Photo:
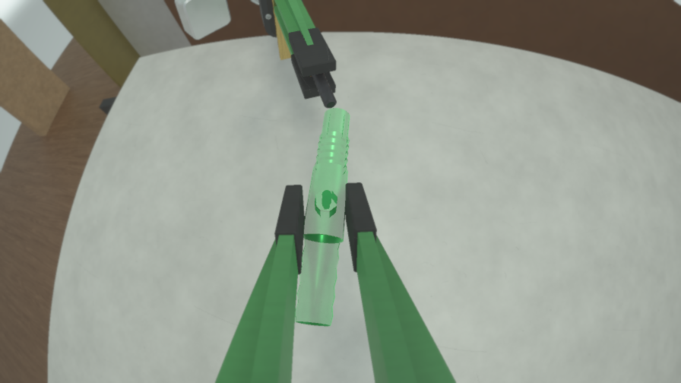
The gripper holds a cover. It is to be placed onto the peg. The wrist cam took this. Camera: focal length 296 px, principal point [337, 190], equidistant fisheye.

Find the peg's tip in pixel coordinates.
[331, 105]
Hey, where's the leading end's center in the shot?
[337, 115]
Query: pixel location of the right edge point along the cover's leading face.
[349, 114]
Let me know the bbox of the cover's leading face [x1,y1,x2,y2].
[324, 107, 349, 122]
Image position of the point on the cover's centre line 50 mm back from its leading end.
[325, 213]
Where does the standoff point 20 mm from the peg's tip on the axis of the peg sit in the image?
[344, 135]
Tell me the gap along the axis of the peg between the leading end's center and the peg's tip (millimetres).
5.1 mm
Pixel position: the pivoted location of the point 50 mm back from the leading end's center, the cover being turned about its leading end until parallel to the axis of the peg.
[374, 205]
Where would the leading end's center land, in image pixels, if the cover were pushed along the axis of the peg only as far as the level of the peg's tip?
[334, 108]
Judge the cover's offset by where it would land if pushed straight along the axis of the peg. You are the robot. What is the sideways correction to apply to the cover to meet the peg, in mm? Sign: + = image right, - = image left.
-0.8 mm
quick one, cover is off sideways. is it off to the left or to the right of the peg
to the right
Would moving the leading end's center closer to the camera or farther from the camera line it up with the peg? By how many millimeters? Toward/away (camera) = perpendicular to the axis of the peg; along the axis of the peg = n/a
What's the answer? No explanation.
Closer, 3.0 mm
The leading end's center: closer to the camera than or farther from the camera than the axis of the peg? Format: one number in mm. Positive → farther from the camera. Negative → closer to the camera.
3.0
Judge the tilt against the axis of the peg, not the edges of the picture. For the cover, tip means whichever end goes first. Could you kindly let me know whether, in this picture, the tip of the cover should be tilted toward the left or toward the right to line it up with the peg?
The tip should be tilted toward the left.
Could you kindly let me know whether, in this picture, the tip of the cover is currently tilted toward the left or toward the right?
The tip is tilted toward the right.
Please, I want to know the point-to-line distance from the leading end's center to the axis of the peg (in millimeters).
3.1 mm
